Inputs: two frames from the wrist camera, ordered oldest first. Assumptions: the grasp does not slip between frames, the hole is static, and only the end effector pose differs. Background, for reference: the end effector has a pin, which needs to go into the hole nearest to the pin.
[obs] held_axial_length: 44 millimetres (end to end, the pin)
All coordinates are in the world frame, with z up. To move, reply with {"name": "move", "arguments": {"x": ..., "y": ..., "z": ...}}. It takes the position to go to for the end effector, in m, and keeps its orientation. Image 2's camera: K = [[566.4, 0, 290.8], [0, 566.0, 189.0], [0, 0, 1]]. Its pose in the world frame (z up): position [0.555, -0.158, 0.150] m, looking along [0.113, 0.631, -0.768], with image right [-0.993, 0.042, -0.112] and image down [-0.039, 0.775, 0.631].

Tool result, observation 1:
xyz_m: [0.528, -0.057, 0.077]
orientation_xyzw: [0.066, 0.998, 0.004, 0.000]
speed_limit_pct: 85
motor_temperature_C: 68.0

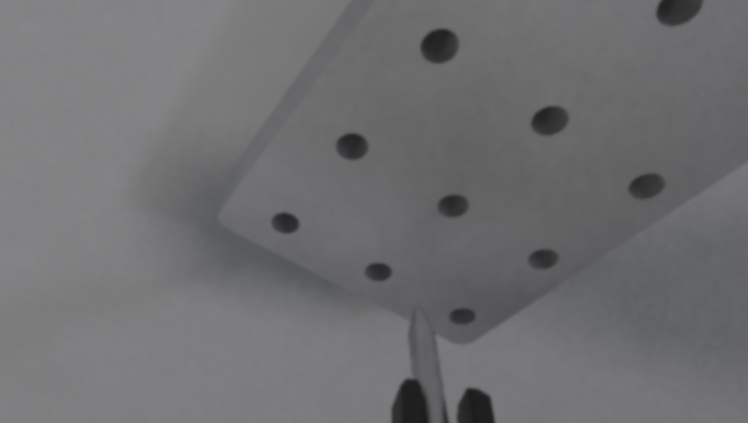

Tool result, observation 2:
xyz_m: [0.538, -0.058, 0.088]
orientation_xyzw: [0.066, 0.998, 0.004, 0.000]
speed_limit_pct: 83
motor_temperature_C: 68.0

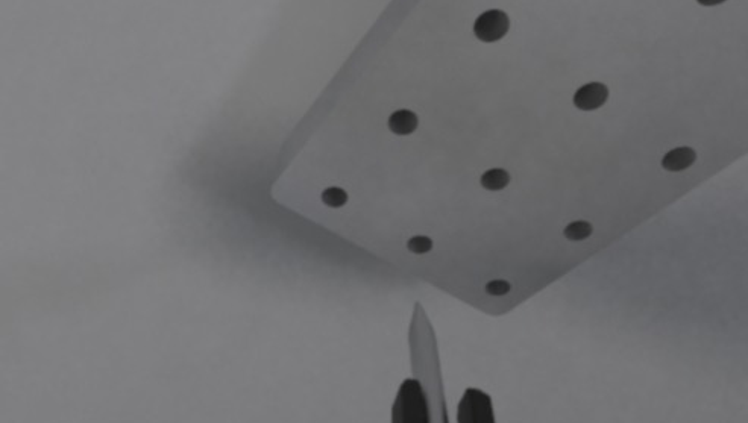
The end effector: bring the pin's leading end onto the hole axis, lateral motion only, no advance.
{"name": "move", "arguments": {"x": 0.536, "y": -0.057, "z": 0.088}}
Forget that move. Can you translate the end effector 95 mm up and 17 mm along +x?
{"name": "move", "arguments": {"x": 0.555, "y": -0.058, "z": 0.183}}
